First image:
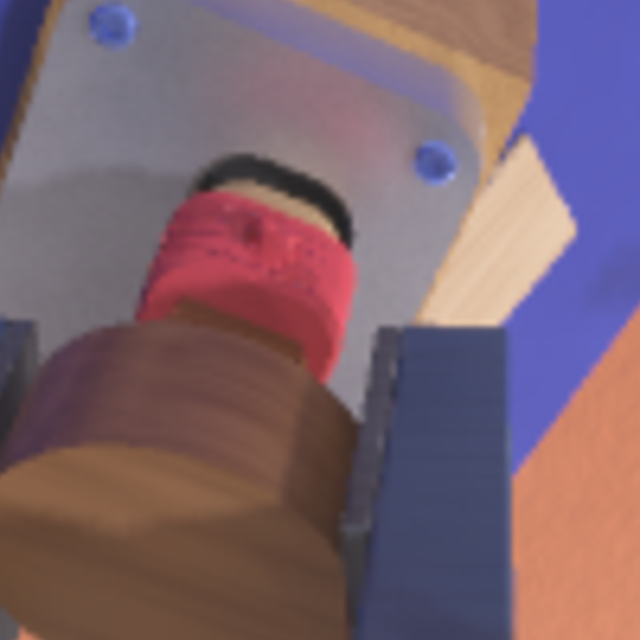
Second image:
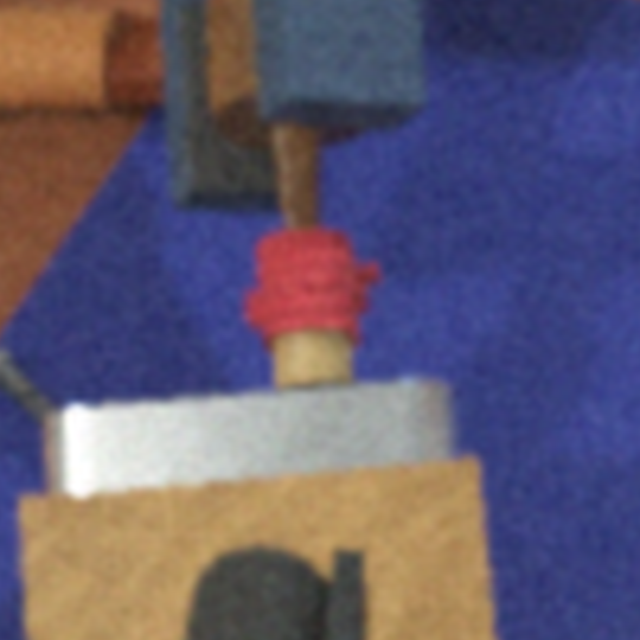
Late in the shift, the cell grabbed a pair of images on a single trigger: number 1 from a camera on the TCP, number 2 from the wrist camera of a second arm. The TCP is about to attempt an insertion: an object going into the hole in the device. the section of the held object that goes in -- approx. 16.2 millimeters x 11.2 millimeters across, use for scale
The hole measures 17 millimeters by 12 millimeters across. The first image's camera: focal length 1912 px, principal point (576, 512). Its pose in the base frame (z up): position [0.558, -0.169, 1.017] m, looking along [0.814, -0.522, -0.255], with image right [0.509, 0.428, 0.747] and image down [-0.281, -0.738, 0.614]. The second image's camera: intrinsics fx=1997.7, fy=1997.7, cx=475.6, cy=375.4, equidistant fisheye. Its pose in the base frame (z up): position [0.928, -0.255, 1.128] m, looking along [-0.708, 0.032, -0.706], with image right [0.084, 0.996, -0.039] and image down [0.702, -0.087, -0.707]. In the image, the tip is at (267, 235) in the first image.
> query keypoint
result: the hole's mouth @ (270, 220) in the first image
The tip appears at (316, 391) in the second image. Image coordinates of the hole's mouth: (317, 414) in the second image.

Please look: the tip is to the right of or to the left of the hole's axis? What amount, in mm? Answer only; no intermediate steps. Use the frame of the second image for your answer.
0 mm
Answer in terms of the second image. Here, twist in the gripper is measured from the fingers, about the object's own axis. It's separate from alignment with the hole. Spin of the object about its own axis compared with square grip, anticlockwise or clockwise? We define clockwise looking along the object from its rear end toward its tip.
Clockwise
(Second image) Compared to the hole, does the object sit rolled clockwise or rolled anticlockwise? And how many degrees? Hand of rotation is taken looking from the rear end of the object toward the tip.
0°
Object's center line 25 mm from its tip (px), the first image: (233, 351)
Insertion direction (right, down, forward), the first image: [0.00, -0.58, 0.82]
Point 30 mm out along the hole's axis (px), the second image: (303, 218)
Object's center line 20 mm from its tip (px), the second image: (306, 260)
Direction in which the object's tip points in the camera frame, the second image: [0.09, 0.98, -0.19]
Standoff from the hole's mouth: 3 mm
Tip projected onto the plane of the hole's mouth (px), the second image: (317, 414)
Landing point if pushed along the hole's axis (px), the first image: (271, 221)
